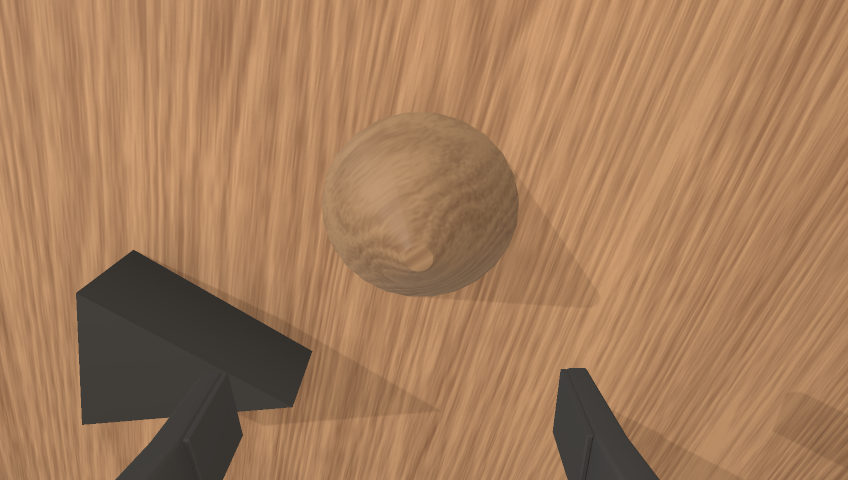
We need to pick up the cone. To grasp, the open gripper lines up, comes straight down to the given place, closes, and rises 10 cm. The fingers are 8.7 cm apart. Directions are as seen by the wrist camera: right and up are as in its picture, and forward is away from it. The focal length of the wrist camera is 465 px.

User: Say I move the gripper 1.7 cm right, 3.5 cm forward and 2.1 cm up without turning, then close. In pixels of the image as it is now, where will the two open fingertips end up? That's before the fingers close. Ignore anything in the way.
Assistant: [324, 308] and [575, 305]

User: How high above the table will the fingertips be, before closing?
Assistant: 2.9 cm

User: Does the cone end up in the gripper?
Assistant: No
